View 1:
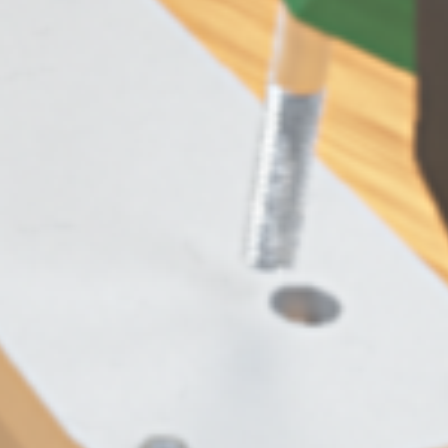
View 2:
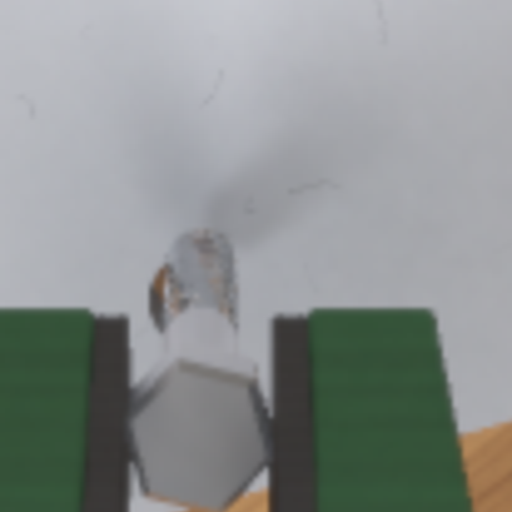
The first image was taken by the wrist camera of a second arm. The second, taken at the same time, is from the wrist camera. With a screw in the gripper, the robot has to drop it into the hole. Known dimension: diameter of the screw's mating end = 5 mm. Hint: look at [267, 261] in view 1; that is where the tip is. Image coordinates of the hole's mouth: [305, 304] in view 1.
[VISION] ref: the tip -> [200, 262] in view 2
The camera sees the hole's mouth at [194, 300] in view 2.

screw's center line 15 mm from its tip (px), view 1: [292, 111]
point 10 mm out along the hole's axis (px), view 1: [321, 209]
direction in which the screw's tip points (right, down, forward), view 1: [-0.06, 0.87, 0.49]
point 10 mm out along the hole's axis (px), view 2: [188, 344]
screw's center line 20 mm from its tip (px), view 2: [199, 357]
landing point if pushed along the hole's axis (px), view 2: [202, 246]
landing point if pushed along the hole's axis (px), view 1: [261, 302]
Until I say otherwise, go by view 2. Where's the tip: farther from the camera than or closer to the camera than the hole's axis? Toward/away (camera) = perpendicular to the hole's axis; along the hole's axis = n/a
closer
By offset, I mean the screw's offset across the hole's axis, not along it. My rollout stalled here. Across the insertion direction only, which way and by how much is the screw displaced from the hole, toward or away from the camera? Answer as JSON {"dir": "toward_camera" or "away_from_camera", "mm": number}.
{"dir": "toward_camera", "mm": 3.8}
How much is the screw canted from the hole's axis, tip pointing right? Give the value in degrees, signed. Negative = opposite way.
-2
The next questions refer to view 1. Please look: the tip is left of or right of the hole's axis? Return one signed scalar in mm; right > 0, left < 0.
-3.8
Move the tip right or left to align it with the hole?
right
